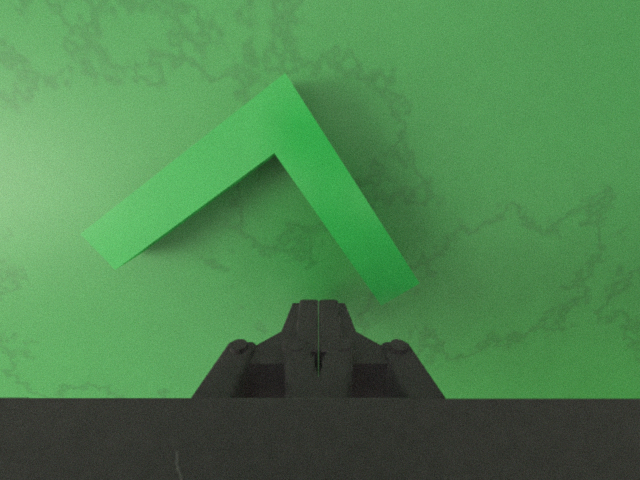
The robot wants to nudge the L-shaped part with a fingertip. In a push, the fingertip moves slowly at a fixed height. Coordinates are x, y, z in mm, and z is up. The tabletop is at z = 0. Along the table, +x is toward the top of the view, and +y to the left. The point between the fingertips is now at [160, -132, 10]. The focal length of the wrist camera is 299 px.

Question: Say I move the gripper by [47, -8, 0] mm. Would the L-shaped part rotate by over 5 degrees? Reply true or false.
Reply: true

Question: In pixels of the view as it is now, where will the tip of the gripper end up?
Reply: [345, 186]

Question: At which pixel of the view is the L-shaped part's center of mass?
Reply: [266, 195]
